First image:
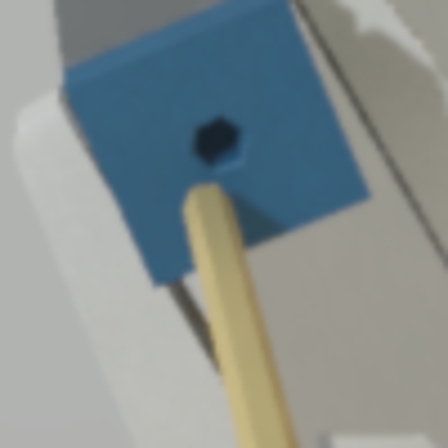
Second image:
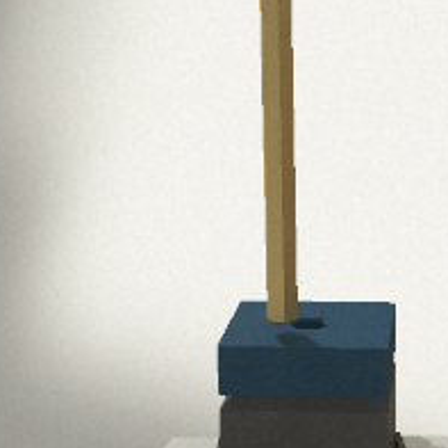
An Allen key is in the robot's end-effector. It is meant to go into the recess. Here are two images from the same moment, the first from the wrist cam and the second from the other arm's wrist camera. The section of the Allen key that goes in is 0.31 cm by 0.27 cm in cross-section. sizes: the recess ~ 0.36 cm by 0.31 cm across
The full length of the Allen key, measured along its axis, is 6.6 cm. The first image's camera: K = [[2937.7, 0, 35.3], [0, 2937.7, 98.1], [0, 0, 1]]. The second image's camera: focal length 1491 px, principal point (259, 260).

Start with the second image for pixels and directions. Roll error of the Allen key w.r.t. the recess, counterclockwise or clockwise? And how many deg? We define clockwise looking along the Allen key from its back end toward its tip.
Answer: Clockwise, 15°
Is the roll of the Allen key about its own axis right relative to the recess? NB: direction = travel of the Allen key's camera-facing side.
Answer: No
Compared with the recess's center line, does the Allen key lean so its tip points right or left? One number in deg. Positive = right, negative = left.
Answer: 0
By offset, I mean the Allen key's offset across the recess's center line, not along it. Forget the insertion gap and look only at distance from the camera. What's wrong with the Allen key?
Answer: Too close to the camera.
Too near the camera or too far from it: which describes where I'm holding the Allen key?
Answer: Too near the camera.
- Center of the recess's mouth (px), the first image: (219, 144)
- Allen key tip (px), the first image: (206, 204)
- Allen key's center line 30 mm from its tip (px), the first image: (250, 375)
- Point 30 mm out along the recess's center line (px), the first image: (265, 304)
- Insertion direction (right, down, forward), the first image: [-0.03, -0.28, 0.96]
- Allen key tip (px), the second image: (282, 319)
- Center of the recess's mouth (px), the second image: (310, 323)
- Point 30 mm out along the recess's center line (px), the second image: (305, 4)
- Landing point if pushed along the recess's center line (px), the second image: (282, 332)
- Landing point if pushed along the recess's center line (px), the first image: (205, 198)
